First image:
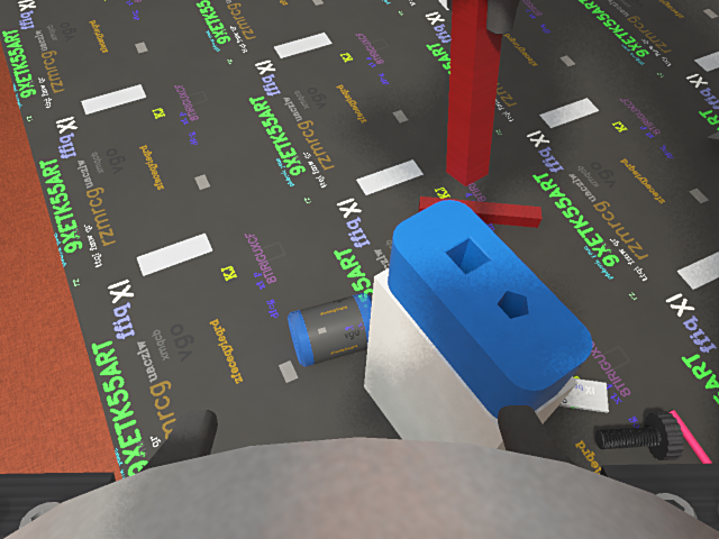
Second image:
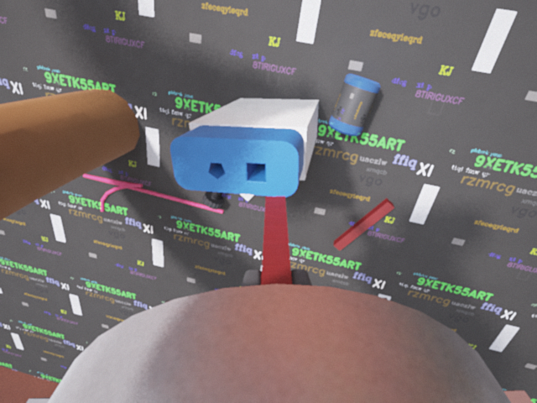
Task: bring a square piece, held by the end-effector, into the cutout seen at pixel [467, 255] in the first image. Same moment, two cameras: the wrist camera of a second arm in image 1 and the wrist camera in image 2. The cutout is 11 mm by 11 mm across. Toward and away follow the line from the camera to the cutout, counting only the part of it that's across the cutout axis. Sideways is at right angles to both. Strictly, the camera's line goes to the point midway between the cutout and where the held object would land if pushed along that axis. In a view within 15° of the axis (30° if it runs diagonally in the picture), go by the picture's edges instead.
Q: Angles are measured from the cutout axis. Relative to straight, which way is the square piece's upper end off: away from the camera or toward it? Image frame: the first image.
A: Its upper end is off away from the camera.

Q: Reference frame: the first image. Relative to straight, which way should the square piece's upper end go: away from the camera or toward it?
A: Its upper end should go toward the camera.

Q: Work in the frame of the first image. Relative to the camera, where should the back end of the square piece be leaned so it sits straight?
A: Toward the camera

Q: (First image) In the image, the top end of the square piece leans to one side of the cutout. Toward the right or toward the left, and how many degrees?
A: Toward the left, 9°

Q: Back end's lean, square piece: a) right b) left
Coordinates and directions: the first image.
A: b

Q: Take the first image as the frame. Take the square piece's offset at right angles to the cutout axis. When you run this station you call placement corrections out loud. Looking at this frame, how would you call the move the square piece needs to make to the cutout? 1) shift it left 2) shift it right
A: 2

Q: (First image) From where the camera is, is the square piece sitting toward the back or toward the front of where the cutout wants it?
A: back
